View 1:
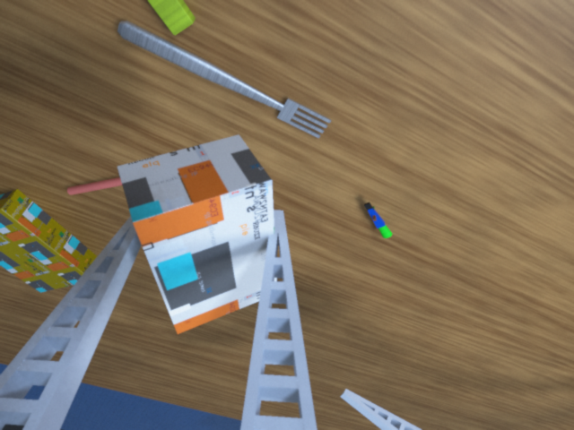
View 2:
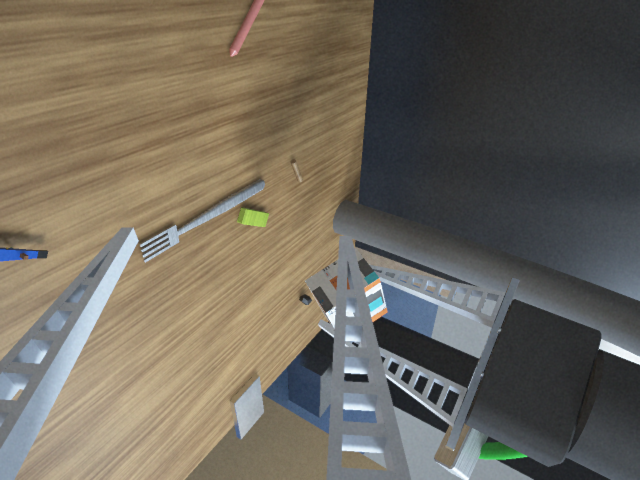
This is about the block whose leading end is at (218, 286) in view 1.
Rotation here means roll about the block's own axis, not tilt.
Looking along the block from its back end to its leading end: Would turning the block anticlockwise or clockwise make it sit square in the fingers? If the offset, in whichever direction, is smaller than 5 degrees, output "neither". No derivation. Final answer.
Clockwise
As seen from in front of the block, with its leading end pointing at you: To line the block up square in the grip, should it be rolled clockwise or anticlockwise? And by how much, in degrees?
30 degrees anticlockwise
